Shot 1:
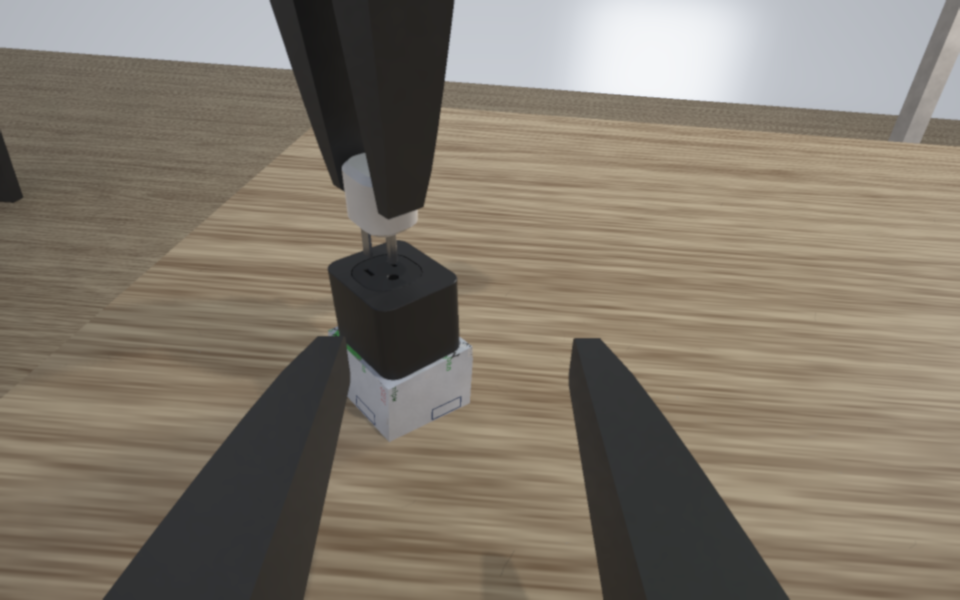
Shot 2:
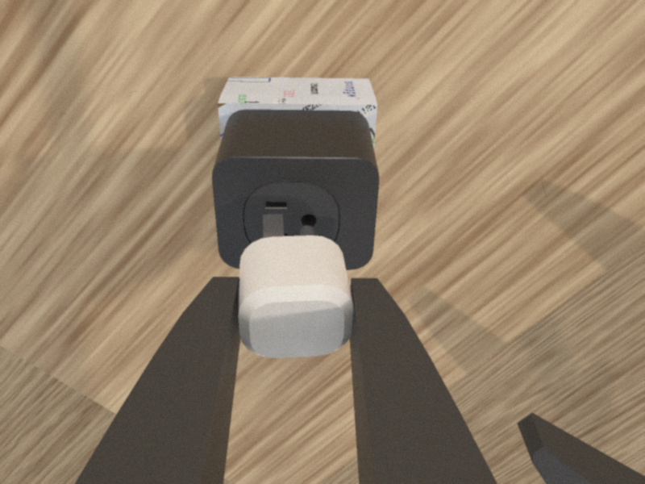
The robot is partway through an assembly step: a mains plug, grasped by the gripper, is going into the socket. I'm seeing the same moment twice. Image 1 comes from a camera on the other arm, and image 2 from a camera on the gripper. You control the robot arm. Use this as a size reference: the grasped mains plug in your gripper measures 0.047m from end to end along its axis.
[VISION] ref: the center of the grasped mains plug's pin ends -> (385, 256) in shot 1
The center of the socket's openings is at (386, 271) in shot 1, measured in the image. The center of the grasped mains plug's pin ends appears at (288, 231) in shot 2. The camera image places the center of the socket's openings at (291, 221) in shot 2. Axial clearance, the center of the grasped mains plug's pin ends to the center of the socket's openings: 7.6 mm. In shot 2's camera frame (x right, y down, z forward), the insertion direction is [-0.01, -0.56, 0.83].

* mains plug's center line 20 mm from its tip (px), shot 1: (382, 219)
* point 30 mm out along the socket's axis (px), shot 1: (380, 214)
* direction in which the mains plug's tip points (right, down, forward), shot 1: [-0.03, 0.79, 0.61]
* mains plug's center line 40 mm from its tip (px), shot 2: (295, 312)
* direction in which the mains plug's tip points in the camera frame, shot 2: [-0.08, -0.57, 0.82]
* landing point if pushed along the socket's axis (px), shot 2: (289, 219)
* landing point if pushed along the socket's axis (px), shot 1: (387, 270)

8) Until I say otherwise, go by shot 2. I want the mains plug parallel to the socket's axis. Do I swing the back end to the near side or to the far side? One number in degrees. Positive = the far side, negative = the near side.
-1

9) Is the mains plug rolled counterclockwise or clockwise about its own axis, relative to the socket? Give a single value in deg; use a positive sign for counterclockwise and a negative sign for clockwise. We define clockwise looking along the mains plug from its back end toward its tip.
0

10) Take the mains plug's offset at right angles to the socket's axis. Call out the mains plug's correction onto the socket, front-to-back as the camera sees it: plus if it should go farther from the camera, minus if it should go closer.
+0.9 mm

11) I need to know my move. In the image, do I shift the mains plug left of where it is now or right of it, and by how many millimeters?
Right of it, 0.8 mm

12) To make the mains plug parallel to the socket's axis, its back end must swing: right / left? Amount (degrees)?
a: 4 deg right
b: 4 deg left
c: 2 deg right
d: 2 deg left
b

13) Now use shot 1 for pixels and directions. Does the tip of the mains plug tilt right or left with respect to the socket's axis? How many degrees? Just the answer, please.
left, 1 deg
